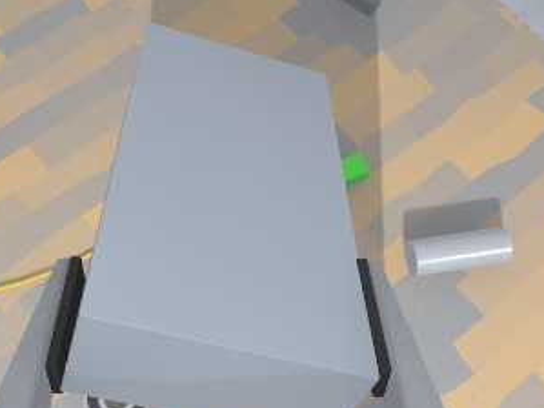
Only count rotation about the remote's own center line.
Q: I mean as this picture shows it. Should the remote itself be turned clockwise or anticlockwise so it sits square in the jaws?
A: anticlockwise
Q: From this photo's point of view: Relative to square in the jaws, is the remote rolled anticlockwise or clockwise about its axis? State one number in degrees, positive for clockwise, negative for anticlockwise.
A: 17
